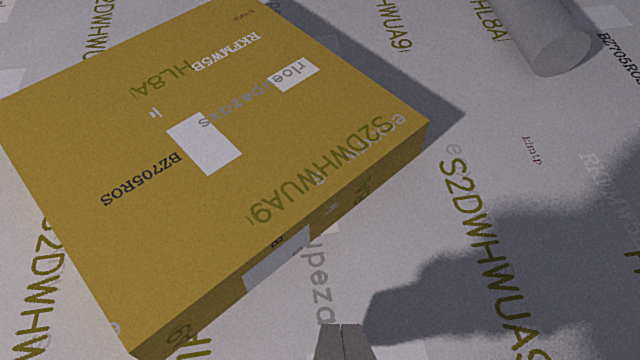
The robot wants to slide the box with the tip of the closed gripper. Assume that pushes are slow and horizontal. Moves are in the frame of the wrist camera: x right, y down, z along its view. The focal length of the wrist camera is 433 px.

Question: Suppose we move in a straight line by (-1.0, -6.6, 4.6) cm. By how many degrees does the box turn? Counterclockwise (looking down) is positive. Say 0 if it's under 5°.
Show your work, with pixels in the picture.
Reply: The push goes from (340, 346) to (311, 144).
In the picture, it goes mostly up.
The center of mass is at (206, 132). Projected to the push's height, it's at (204, 127).
The push's line passes right of the center of mass.
Pushing up, right of the center of mass, turns it counterclockwise.
Answer: 19

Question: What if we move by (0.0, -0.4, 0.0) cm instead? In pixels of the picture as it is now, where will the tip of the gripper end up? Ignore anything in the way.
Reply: (340, 334)
